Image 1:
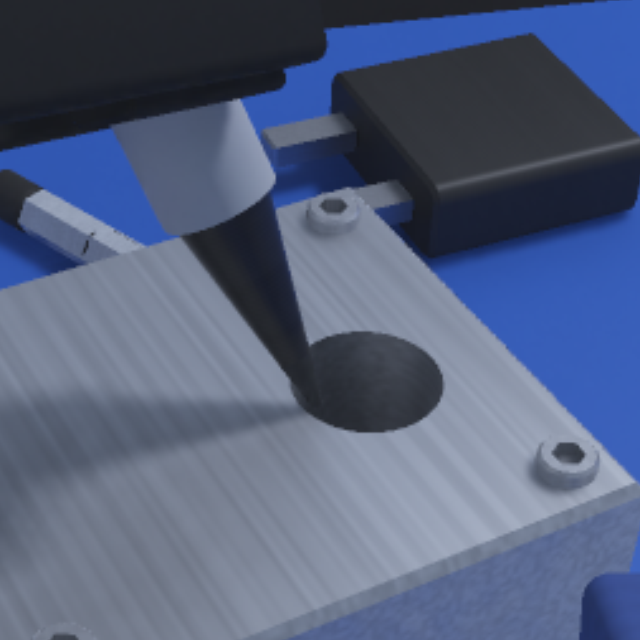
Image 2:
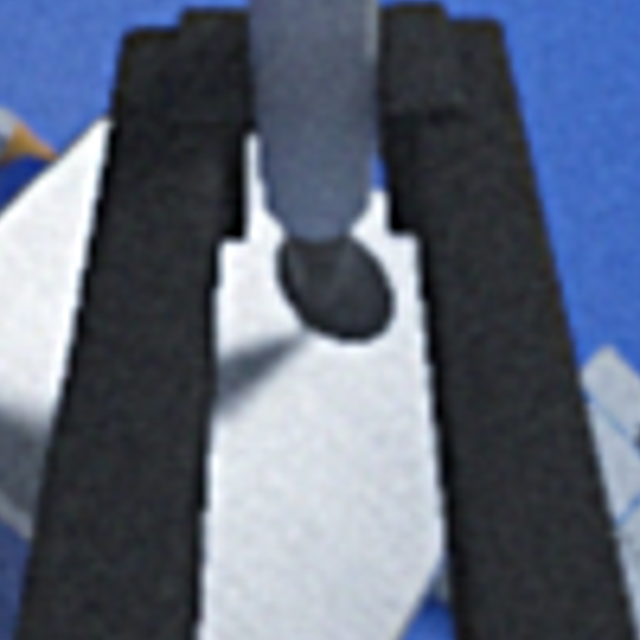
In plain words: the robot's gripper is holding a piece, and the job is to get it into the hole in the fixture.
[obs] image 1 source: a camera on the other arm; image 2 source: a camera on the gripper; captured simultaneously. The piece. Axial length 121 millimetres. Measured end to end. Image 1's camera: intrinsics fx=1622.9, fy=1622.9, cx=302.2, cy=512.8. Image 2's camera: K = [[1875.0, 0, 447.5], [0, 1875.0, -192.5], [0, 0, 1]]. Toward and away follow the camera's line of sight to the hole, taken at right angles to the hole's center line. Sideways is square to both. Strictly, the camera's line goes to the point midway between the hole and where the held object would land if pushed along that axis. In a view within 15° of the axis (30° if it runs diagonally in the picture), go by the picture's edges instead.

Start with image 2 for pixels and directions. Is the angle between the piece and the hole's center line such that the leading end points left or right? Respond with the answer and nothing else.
Right
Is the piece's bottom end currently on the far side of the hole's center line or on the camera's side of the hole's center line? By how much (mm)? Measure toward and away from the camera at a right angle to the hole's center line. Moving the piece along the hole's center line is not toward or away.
6.1 mm to the camera's side
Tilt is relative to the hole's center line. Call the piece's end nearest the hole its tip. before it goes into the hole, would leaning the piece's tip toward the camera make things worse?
no
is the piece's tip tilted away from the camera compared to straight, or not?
yes
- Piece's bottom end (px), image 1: x=316, y=404
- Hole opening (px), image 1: x=366, y=380
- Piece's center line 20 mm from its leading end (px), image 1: x=227, y=219
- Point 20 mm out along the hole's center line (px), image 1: x=379, y=206
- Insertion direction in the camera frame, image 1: [-0.03, 0.70, 0.71]
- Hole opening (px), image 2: x=335, y=282
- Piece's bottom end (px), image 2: x=320, y=324
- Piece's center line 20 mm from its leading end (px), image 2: x=317, y=202
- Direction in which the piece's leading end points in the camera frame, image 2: [-0.03, 0.75, 0.66]
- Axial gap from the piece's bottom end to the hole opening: 0.4 mm
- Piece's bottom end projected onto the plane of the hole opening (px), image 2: x=318, y=326
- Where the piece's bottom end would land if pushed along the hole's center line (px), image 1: x=316, y=407
